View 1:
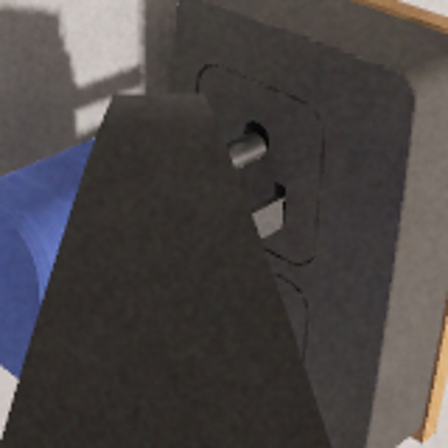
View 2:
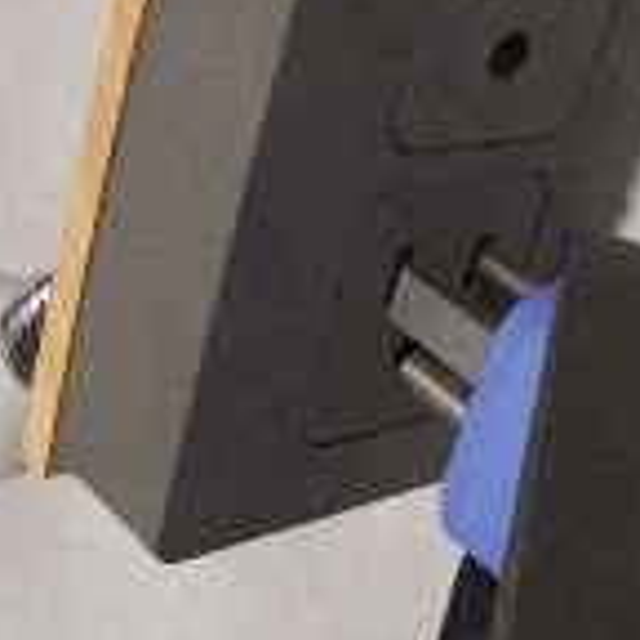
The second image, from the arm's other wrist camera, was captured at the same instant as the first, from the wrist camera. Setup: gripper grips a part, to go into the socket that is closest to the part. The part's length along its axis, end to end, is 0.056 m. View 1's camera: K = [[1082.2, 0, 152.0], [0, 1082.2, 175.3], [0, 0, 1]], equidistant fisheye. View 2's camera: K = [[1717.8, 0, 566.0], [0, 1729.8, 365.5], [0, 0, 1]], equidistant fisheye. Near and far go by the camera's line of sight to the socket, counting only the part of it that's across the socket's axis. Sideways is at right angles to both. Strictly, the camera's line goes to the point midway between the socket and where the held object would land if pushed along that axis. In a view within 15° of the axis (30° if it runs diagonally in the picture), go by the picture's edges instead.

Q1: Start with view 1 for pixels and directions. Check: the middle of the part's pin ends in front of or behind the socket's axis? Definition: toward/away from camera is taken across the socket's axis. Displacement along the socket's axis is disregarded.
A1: in front
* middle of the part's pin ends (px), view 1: (256, 173)
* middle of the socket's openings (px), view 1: (255, 165)
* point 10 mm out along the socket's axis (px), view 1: (216, 183)
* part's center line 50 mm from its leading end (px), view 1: (35, 280)
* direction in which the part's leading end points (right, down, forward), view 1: [0.74, -0.33, 0.59]
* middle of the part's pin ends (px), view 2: (425, 320)
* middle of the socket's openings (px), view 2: (427, 308)
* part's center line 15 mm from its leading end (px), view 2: (517, 392)
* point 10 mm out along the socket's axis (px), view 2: (487, 354)
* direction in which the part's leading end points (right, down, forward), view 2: [-0.70, -0.52, 0.48]
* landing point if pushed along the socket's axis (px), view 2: (414, 311)
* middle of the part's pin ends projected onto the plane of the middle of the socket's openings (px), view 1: (263, 169)
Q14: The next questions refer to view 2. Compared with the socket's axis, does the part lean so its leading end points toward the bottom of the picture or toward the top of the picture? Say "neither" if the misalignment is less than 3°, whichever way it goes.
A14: neither
